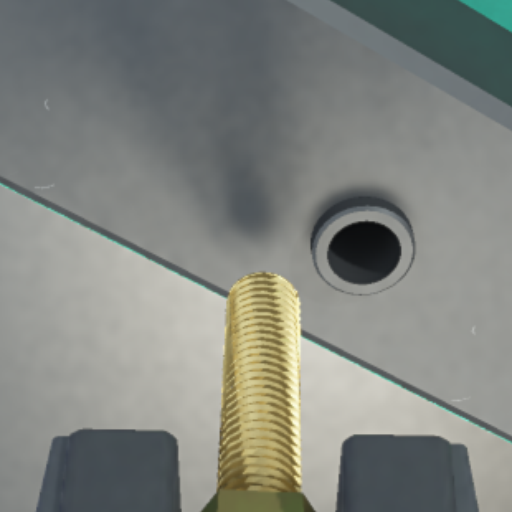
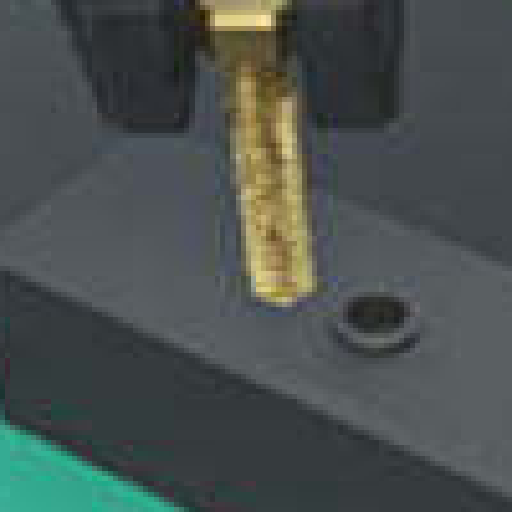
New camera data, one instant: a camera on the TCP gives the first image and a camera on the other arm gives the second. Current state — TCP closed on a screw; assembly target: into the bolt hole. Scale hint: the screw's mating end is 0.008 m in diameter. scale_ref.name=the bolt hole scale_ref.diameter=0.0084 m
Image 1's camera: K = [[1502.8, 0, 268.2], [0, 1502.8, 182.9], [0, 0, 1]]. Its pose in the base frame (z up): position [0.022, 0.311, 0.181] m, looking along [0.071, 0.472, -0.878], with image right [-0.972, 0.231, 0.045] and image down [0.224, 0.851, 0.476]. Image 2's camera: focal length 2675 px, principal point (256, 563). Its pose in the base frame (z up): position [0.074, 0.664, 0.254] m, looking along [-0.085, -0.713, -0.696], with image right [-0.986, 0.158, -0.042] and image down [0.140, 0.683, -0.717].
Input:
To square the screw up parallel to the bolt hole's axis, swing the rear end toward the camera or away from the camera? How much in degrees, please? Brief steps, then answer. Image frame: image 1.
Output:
Leading end at (262, 300)
30 mm back along its center line: (259, 487)
If it were straight, that would be at (276, 479)
The difference has a component of 6.3 px away from the camera
At about 8.59 px/mm, that's 6.3 / 8.59 = 0.7 mm
Its rear end leans asin(0.7 / 30) = 1° that way, so its leading end points toward the camera
So: Toward, 1°

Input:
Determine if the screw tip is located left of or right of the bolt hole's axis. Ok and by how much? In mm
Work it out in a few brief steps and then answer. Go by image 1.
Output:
Leading end at (262, 300), bolt hole at (364, 253)
Gap along the axis ≈ 6.3 mm
Pushed straight in, it lands at (260, 269)
Its miss has a component of 105.1 px left
Scale that way ≈ 8.91 px/mm
Offset = 105.1 / 8.91 = 11.8 mm
So: Left, 11.8 mm

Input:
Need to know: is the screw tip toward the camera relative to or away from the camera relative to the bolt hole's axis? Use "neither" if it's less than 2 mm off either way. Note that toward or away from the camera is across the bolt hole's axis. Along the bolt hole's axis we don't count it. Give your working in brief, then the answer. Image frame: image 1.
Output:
Image 1: leading end at (262, 300), bolt hole at (364, 253)
Image 2: leading end at (282, 283), bolt hole at (375, 313)
Let g be the gap along the axis, d the offset away from image 1's camera, and s the offset to the right in image 1
s ≈ -11.8 mm
In image 1 it looks 2.9 mm out along the axis: 0.53 g + 0.85 d + 0.06 s = 2.9
In image 2 it looks 4.1 mm out along the axis: 0.78 g - 0.63 d + 0.05 s = 4.1
Solving: g = 6.3 mm, d = 0.3 mm
So: neither

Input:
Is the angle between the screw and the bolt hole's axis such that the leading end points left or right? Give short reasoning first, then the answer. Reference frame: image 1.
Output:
Leading end at (262, 300)
30 mm back along its center line: (259, 487)
If it were straight, that would be at (276, 479)
The difference has a component of 18.6 px left
At about 10.94 px/mm, that's 18.6 / 10.94 = 1.7 mm
Its rear end leans asin(1.7 / 30) = 3° that way, so its leading end points right
So: Right
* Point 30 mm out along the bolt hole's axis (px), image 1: (396, 417)
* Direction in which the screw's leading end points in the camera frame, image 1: [0.01, -0.50, 0.86]
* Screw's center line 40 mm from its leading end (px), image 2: (251, 17)
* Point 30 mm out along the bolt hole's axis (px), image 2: (373, 119)
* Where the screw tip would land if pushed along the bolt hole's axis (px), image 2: (284, 321)
